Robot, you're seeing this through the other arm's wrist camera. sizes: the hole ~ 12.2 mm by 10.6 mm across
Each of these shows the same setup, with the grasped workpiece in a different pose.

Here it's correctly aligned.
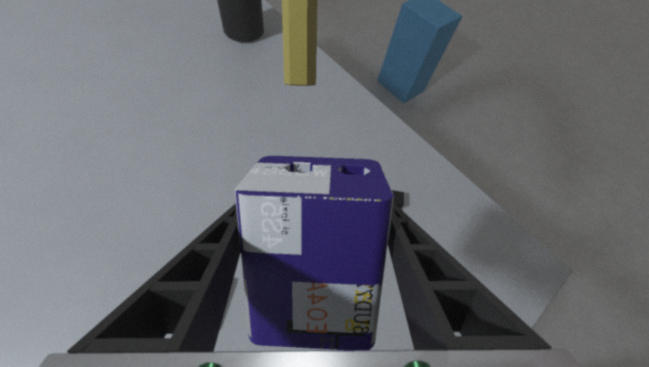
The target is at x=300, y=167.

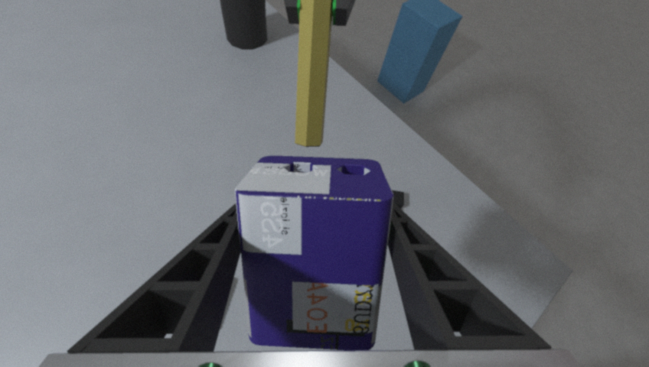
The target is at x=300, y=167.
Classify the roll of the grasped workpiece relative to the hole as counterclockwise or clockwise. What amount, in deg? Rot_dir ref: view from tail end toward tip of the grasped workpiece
Counterclockwise, 24°
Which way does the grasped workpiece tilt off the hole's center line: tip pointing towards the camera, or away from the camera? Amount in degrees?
0°
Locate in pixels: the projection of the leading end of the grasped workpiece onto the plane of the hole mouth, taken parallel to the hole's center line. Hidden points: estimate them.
x=308, y=166

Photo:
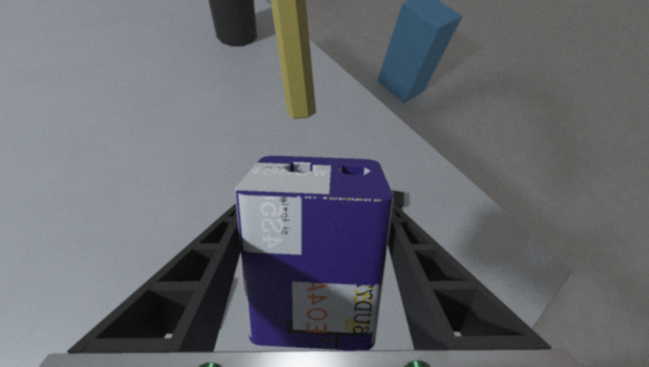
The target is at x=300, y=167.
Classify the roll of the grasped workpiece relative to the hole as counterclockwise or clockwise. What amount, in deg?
Counterclockwise, 1°
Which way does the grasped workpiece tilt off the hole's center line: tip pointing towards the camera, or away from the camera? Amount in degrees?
Away, 8°
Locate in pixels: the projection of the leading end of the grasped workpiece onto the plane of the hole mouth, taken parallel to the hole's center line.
x=302, y=161

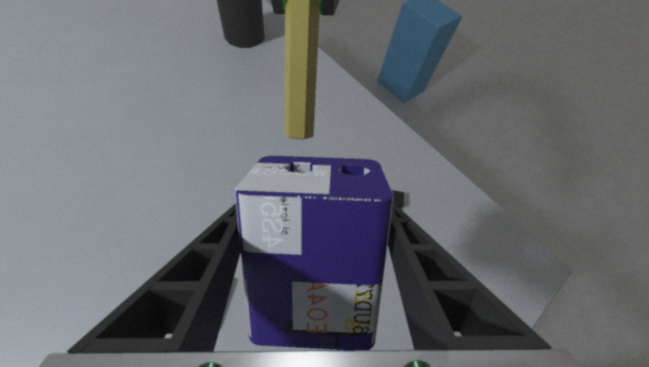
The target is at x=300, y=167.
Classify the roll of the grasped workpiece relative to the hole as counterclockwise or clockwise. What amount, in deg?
Clockwise, 3°
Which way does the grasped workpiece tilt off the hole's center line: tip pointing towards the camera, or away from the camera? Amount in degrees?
Away, 1°
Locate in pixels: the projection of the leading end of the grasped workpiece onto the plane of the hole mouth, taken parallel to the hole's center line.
x=298, y=165
